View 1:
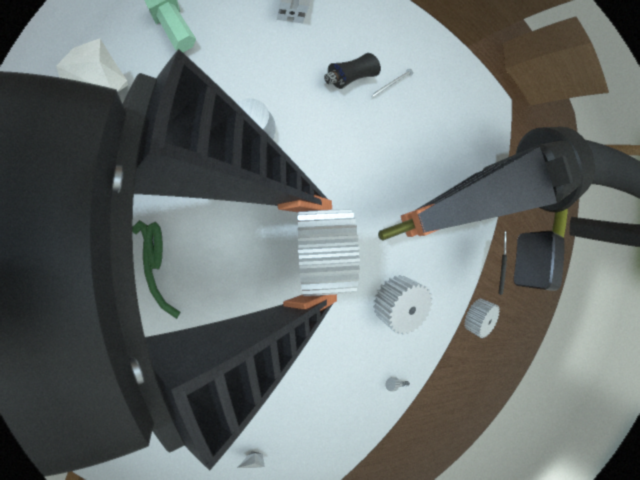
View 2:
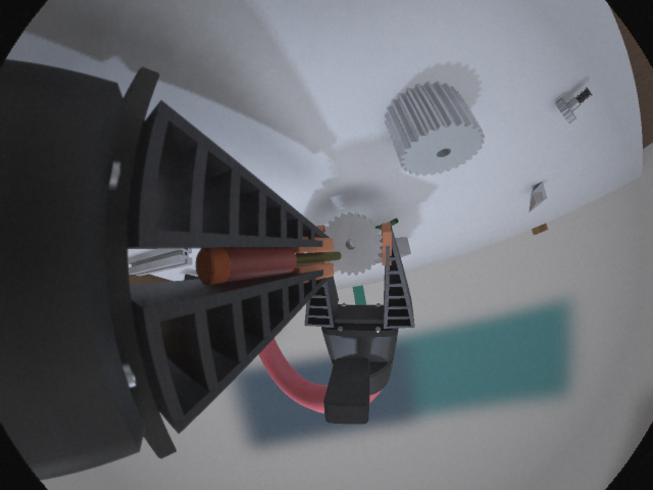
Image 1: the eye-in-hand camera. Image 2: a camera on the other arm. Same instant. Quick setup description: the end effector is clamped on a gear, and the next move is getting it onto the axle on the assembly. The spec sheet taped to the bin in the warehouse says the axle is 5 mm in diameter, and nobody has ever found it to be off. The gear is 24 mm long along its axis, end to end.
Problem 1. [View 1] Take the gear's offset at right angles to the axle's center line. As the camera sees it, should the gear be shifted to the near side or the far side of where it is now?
the near side
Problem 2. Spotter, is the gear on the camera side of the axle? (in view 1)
No
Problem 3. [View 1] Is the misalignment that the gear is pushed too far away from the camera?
Yes
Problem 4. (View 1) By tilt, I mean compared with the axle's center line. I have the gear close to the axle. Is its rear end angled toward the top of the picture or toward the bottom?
Top
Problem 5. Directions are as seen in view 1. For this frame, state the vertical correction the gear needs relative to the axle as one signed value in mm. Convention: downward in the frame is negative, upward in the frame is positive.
+1.9 mm
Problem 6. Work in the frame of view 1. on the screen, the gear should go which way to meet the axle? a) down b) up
b
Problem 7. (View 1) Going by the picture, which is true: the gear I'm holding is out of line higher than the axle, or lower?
lower
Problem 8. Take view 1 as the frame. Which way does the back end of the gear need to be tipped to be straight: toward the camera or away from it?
The back end needs to be tipped toward the camera.
